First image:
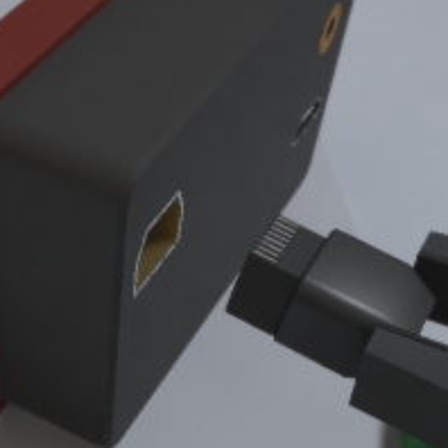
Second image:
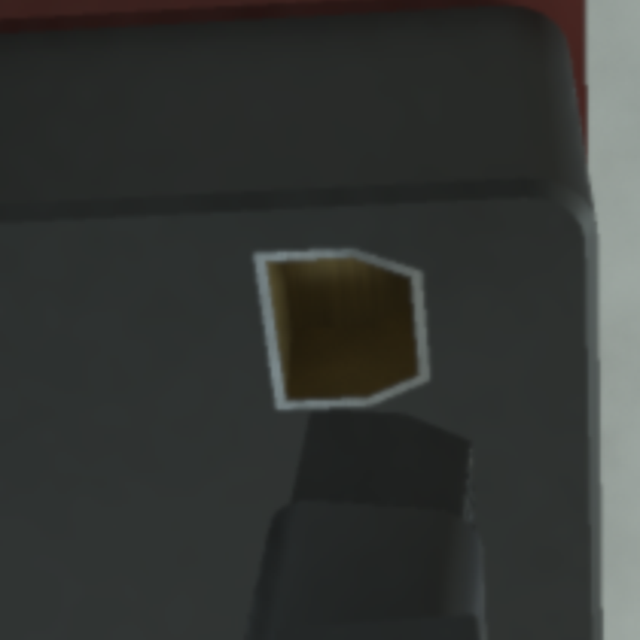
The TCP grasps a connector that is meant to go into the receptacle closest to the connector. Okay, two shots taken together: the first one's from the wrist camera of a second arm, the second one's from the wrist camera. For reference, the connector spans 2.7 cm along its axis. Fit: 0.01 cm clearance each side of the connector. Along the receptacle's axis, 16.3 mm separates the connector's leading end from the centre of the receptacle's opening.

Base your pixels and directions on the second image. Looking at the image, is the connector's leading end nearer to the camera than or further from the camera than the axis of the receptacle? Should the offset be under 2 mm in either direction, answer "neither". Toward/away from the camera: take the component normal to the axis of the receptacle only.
neither
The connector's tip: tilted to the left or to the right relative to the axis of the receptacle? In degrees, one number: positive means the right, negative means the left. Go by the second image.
7
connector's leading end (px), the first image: (253,258)
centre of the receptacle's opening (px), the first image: (159,240)
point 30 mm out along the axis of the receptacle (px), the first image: (328,309)
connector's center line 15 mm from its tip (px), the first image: (339,302)
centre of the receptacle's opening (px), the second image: (345,329)
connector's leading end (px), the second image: (396,485)
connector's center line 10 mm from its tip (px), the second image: (378,603)
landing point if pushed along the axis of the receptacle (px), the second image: (396,326)
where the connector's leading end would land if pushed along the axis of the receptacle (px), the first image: (161,221)
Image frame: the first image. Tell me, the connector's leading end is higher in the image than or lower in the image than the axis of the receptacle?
higher
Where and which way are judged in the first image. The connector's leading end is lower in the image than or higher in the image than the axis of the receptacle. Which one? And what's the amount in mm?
2.9 mm higher
